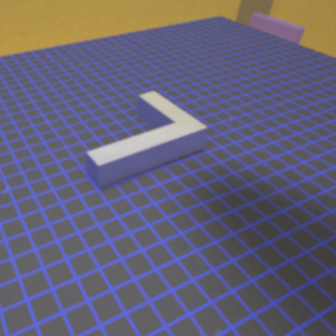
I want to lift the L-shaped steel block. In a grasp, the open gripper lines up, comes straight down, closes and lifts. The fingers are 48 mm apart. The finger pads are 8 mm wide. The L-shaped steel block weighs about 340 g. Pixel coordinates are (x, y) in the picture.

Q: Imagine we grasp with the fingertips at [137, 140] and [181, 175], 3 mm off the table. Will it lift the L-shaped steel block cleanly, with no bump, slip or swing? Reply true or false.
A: true
